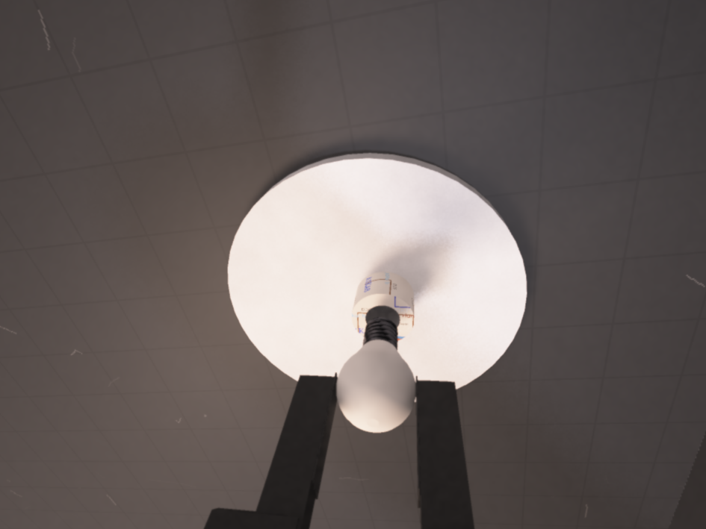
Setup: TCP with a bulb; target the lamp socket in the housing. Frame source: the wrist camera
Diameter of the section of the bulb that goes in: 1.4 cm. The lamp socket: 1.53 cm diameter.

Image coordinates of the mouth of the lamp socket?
[382, 319]

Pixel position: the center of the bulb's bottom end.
[381, 329]

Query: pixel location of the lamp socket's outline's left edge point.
[365, 317]

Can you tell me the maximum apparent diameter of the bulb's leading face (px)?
32

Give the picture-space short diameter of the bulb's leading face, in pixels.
25

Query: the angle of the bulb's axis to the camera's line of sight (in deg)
41

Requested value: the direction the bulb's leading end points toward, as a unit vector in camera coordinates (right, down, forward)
[0.11, -0.48, 0.87]

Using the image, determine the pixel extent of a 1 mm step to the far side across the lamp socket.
1.8

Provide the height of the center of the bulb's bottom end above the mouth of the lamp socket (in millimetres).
8.1

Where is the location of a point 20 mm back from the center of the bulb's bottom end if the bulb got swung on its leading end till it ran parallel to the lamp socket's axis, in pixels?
[378, 365]

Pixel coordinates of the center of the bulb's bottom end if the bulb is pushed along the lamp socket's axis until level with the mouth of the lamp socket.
[382, 317]

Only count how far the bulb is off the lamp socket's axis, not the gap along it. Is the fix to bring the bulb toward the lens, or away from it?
Away from the lens, 1.3 mm.

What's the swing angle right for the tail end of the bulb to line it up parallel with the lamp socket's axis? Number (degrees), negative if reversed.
0

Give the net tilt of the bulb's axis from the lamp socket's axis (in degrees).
0
